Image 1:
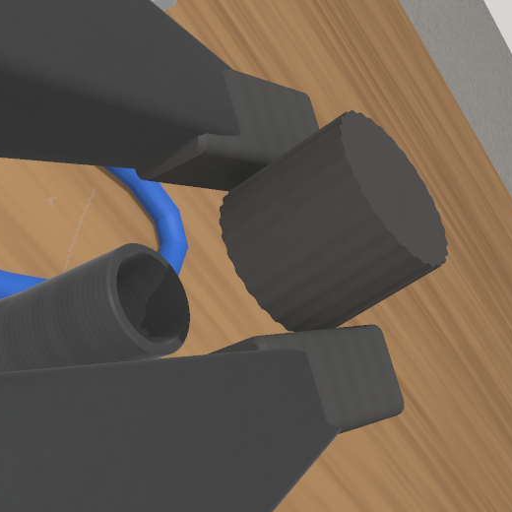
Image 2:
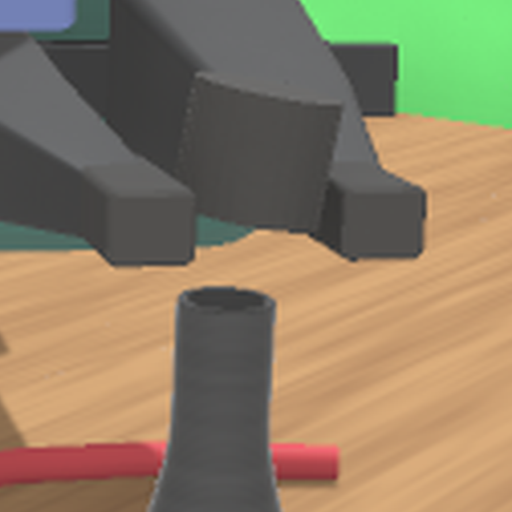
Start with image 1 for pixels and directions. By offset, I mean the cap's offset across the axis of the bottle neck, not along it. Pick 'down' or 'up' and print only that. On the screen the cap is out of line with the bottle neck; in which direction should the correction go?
up
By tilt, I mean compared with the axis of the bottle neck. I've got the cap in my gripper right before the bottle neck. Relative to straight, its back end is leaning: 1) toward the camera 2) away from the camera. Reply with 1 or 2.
2
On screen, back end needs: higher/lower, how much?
Lower, 9°
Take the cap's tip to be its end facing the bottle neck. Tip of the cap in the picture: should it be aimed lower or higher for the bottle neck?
higher
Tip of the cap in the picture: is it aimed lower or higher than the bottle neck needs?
lower
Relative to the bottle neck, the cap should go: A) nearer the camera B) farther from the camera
A
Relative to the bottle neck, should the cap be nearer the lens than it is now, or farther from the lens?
Nearer
